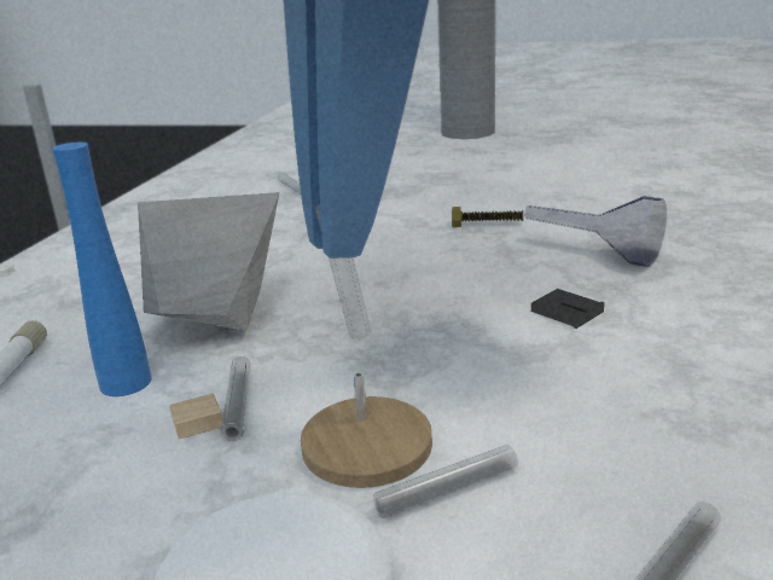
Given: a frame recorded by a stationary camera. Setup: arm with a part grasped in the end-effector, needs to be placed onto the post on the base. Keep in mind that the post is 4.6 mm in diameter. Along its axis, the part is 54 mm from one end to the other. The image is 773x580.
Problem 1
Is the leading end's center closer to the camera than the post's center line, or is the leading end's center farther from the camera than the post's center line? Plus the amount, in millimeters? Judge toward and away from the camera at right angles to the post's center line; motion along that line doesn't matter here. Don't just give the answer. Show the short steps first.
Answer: Leading end at (360, 333), post at (358, 374)
Gap along the axis ≈ 15.3 mm
Pushed straight on, it lands at (362, 367)
Its miss has a component of 7.5 px farther from the camera
Scale that way ≈ 1.31 px/mm
Offset = 7.5 / 1.31 = 5.7 mm
Answer: farther, 5.7 mm

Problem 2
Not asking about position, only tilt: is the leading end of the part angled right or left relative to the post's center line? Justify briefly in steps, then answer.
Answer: Leading end at (360, 333)
30 mm back along its center line: (342, 265)
If it were straight, that would be at (354, 261)
The difference has a component of 11.7 px left
At about 2.71 px/mm, that's 11.7 / 2.71 = 4.3 mm
Its upper end leans asin(4.3 / 30) = 8° that way, so its leading end points right
Answer: right

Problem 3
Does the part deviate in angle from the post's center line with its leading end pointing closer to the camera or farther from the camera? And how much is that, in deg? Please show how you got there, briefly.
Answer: Leading end at (360, 333)
30 mm back along its center line: (342, 265)
If it were straight, that would be at (354, 261)
The difference has a component of 1.9 px closer to the camera
At about 1.04 px/mm, that's 1.9 / 1.04 = 1.8 mm
Its upper end leans asin(1.8 / 30) = 3° that way, so its leading end points farther from the camera
Answer: farther, 3°

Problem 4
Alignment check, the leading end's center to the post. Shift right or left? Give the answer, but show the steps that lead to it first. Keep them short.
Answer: Leading end at (360, 333), post at (358, 374)
Gap along the axis ≈ 15.3 mm
Pushed straight on, it lands at (362, 367)
Its miss has a component of 5.0 px right
Scale that way ≈ 2.55 px/mm
Offset = 5.0 / 2.55 = 2.0 mm
Answer: left

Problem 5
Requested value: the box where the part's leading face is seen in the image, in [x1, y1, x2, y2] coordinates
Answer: [348, 326, 371, 339]

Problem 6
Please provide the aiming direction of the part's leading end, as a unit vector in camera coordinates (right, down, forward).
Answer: [0.20, 0.86, 0.48]

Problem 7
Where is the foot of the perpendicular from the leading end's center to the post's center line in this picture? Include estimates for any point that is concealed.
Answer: (355, 340)
